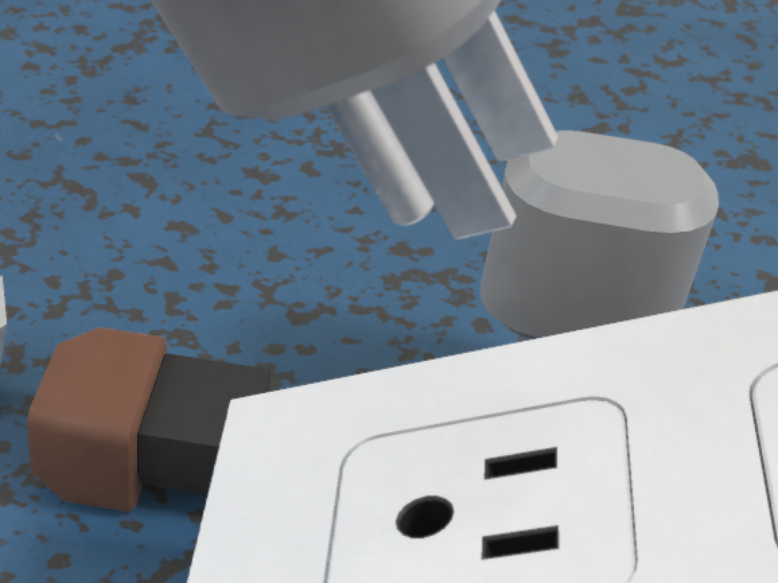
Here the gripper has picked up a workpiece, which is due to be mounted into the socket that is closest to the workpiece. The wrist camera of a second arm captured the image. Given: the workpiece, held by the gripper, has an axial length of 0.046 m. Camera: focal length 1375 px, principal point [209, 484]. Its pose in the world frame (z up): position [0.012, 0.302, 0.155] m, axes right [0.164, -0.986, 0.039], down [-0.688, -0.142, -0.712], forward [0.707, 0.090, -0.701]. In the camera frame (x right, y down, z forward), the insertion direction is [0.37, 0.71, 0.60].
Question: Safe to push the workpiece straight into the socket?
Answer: No. Tilt the workpiece's tail end 10.4 degrees right and 5.3 degrees to the near side, pivoting on its tip. Roll it 19.0 degrees counterclockwise, as seen from its tail end. Move the workpiece 9.1 mm left and 6.3 mm to the near side. Then push it straight in.
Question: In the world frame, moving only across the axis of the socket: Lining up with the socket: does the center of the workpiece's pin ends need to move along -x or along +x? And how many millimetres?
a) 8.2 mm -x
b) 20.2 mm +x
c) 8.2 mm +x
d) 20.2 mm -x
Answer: a
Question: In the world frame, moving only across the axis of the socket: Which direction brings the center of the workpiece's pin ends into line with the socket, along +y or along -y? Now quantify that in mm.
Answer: +y, 6.8 mm
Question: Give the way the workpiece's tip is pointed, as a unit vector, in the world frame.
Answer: [-0.05, -0.58, -0.81]
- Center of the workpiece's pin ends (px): [464, 201]
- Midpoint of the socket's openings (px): [475, 508]
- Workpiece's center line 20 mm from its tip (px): [369, 31]
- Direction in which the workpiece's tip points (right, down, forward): [0.53, 0.69, 0.48]
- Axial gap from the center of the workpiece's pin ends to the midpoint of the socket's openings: 34.4 mm
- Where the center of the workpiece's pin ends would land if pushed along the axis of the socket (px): [540, 449]
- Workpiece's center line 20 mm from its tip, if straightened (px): [408, 20]
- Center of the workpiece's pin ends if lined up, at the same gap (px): [387, 264]
